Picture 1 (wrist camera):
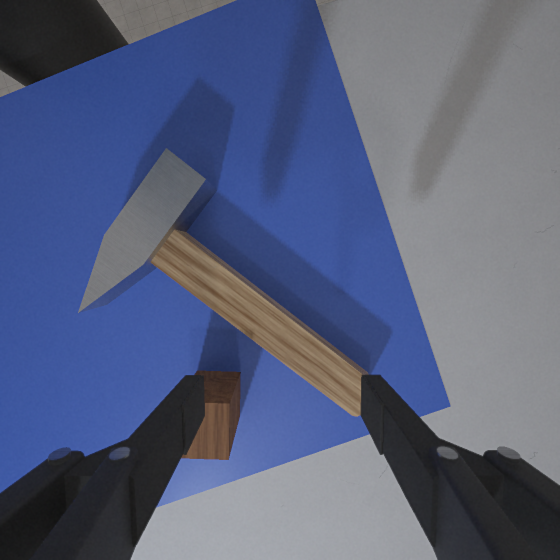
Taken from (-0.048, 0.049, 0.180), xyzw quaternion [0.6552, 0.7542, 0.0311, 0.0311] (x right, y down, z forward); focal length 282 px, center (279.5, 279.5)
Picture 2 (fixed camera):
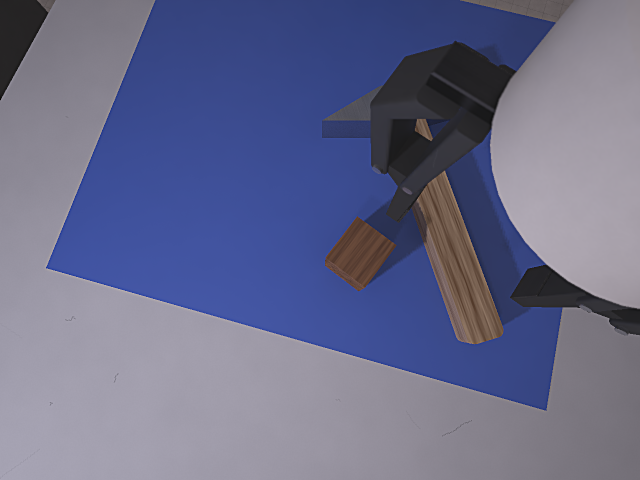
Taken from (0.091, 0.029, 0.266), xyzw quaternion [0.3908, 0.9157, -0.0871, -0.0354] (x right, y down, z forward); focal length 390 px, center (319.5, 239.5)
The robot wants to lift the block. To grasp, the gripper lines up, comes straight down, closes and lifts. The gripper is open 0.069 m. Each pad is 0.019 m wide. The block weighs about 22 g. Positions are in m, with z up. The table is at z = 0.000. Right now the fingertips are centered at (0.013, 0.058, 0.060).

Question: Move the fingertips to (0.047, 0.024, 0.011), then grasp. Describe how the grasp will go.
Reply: It's held firmly, and lifts cleanly.

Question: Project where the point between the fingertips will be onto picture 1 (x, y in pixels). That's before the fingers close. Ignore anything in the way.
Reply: (220, 401)

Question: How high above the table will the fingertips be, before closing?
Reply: 0.011 m

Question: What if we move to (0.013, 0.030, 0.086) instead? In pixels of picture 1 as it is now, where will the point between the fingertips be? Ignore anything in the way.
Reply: (202, 420)

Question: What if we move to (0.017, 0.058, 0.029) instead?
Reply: (281, 374)

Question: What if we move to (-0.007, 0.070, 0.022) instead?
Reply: (307, 332)

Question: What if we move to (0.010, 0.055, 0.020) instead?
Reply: (277, 356)

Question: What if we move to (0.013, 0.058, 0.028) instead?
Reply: (282, 366)
